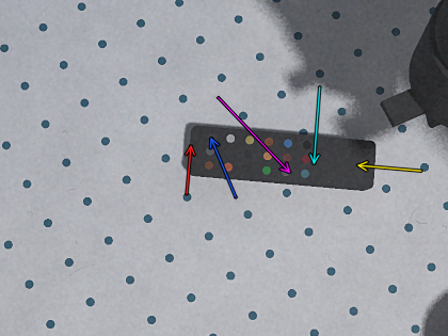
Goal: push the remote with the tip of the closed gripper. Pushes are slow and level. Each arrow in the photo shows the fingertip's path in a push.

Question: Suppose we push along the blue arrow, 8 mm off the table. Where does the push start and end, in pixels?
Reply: From [235, 197] to [211, 138]

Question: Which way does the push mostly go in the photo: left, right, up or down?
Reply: up

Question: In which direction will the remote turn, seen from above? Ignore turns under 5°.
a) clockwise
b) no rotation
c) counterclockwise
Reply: a
